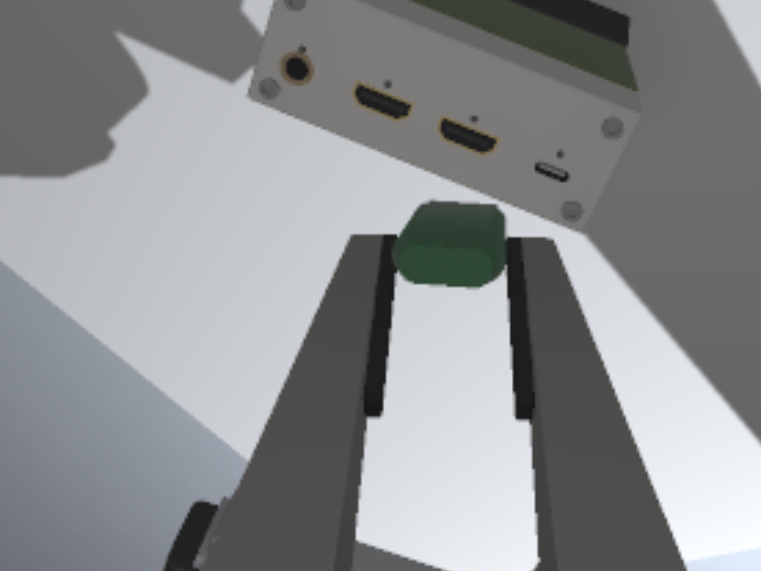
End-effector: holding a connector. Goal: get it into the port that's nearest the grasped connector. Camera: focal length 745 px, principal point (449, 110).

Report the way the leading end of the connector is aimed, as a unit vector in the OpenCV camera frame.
[0.08, -0.06, 1.00]

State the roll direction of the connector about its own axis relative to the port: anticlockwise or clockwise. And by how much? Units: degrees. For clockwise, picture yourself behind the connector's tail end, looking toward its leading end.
19° anticlockwise

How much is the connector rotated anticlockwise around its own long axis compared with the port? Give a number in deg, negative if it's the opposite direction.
19

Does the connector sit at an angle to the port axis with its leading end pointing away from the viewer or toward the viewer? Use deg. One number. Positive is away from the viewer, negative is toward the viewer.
16

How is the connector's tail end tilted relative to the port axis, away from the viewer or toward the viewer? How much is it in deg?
16° toward

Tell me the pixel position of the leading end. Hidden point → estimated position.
(462, 212)

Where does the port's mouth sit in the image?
(466, 137)

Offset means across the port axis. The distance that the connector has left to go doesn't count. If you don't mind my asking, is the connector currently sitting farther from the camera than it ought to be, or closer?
farther

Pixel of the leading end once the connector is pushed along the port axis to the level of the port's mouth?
(481, 146)
